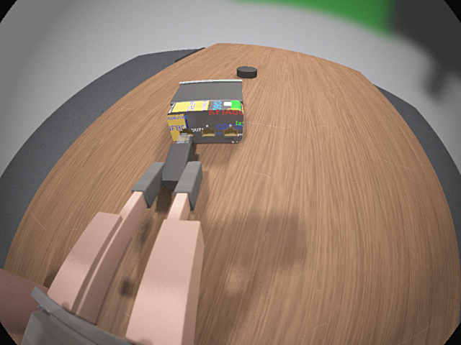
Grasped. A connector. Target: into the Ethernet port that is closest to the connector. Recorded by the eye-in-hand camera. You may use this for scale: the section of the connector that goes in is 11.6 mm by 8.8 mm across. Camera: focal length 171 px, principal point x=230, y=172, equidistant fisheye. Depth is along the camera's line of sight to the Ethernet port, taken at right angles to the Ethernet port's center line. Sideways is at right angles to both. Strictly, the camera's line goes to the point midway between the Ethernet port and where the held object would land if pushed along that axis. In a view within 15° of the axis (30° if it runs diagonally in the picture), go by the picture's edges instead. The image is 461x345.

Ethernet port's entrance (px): x=186, y=133
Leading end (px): x=185, y=137
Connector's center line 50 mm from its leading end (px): x=173, y=181
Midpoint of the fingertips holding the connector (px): x=177, y=170
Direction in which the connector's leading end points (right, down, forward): [0.00, -0.79, 0.62]
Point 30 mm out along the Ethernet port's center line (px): x=180, y=156
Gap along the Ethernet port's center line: 5.4 mm
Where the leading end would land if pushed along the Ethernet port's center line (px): x=186, y=133
